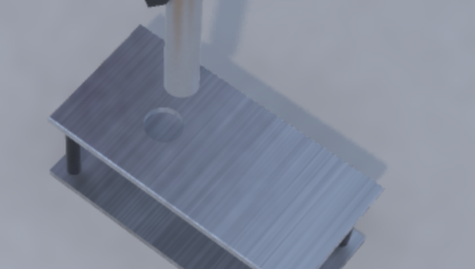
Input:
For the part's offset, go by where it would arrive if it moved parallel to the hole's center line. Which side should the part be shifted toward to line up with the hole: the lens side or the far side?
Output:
the far side
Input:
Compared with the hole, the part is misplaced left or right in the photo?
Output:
Right
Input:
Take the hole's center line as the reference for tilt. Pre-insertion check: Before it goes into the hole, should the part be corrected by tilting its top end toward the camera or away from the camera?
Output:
Its top end should be tilted 9° toward the camera.
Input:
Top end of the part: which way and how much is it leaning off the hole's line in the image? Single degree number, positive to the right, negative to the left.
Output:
-3°
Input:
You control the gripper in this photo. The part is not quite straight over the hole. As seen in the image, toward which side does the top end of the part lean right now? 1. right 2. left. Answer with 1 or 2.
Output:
2
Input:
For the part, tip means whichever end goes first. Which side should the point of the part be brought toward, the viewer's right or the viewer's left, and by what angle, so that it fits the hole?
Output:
The viewer's left, 3°
